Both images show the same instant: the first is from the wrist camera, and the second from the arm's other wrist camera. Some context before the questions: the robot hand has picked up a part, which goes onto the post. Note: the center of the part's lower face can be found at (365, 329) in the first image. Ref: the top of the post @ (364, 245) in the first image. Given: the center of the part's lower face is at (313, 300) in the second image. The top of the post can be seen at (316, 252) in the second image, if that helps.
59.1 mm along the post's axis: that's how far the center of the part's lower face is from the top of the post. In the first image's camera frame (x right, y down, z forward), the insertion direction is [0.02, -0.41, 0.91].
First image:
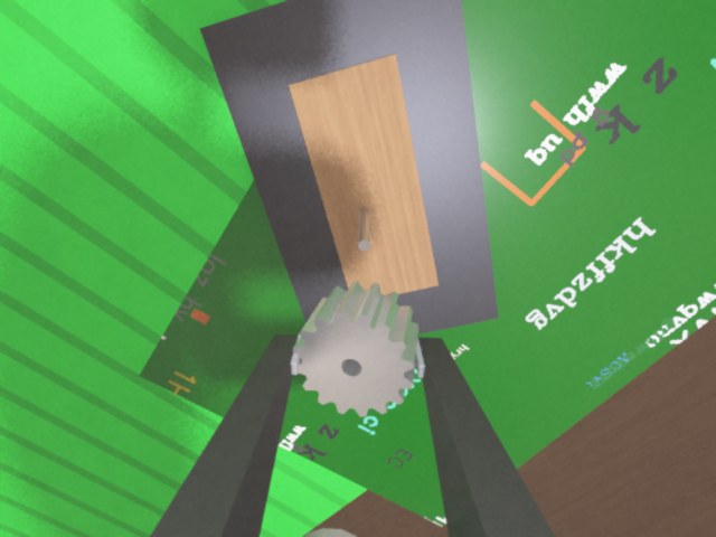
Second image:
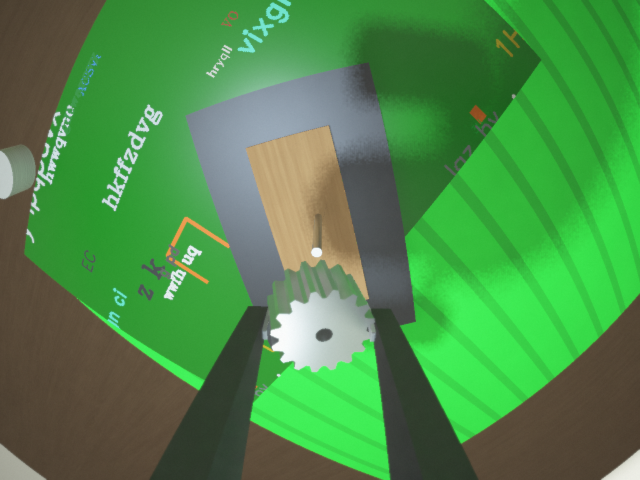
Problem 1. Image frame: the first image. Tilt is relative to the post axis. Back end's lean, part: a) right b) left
b
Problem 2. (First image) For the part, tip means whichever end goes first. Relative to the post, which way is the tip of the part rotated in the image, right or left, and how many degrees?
Right, 11.3 degrees
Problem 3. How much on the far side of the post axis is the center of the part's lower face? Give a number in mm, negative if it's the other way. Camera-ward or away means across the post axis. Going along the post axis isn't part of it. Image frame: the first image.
+6.9
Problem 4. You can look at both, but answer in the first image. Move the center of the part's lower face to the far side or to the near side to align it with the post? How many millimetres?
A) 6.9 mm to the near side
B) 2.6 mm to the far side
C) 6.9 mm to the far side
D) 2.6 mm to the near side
A
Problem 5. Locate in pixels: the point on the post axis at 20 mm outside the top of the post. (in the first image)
(364, 262)
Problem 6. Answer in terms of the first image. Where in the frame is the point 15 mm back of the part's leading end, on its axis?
(355, 356)
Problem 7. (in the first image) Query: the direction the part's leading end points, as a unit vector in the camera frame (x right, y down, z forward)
[0.21, -0.37, 0.90]
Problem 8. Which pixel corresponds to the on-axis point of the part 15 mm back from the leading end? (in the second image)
(321, 325)
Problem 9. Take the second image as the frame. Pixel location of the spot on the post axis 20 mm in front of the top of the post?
(315, 269)
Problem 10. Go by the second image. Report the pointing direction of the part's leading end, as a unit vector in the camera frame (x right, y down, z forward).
[-0.18, -0.42, 0.89]
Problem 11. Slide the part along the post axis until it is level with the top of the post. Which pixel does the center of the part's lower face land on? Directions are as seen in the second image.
(316, 240)
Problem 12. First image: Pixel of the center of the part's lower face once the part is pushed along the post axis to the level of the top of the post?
(364, 259)
